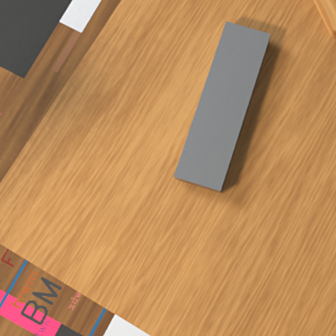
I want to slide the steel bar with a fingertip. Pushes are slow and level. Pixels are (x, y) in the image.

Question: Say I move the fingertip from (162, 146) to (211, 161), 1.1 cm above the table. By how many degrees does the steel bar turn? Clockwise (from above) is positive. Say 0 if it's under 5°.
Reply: -21
